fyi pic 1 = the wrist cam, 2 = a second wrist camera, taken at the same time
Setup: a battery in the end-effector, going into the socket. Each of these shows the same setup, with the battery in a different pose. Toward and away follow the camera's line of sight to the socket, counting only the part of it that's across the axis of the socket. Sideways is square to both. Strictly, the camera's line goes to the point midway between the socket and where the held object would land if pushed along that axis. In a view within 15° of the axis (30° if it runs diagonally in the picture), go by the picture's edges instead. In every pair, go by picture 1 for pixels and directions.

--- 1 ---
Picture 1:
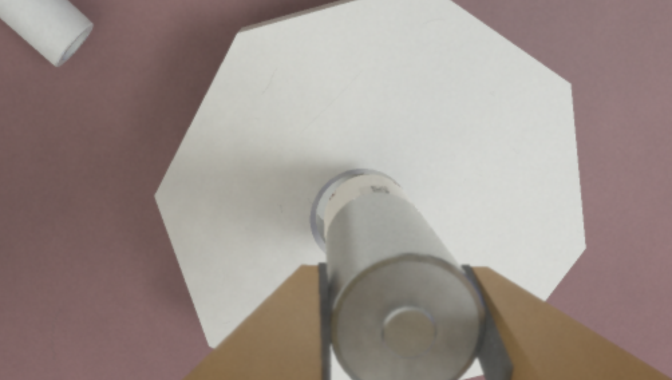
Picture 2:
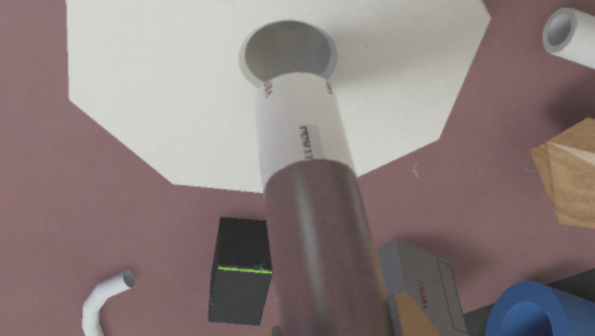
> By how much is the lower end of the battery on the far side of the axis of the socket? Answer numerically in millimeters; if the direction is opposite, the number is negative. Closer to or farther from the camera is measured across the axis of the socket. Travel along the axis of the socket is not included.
-2.9

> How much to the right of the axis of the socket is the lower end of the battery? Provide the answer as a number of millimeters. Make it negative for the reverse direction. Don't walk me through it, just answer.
1.5
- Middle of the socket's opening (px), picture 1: (360, 218)

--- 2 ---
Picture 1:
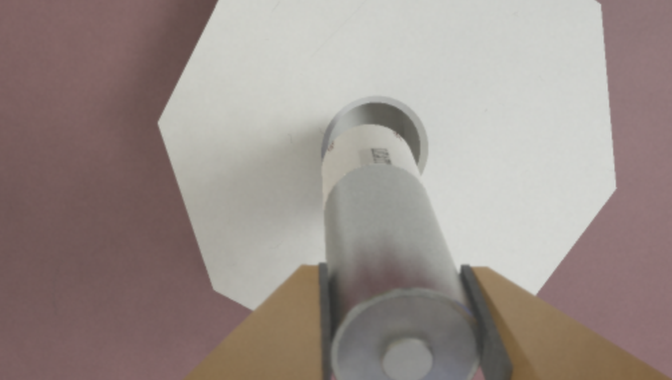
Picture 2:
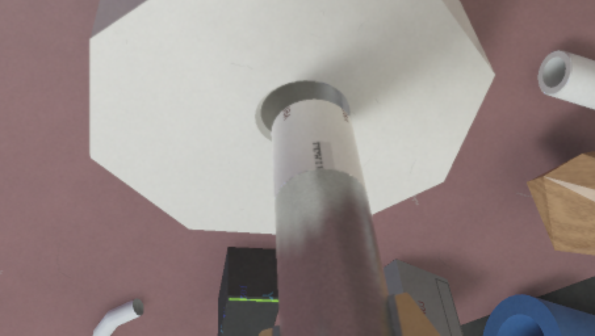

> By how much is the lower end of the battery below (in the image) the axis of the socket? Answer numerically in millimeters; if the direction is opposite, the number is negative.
2.1

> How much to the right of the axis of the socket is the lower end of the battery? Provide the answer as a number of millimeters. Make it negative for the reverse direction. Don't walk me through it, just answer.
-2.3
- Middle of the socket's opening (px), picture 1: (375, 151)

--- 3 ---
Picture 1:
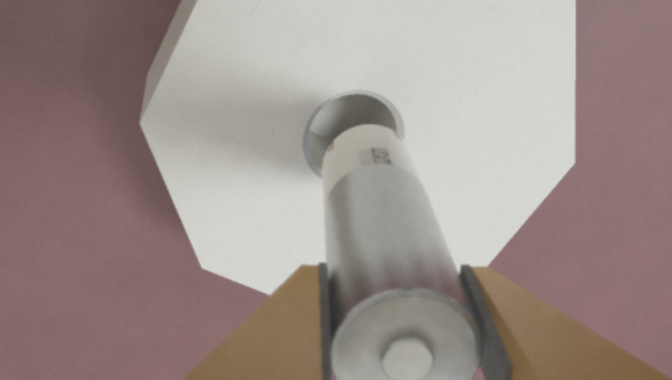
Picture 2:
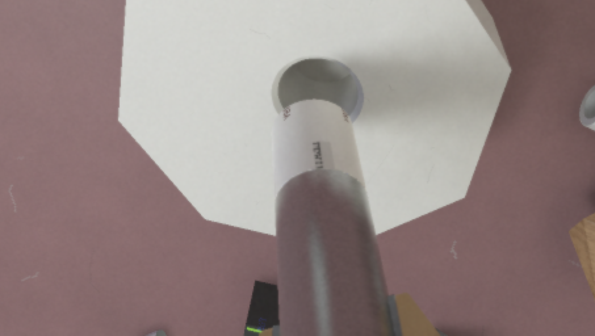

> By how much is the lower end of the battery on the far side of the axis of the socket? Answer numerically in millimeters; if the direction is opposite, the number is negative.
-0.3

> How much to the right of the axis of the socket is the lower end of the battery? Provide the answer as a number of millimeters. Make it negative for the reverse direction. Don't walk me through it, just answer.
0.2
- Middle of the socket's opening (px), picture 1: (354, 140)
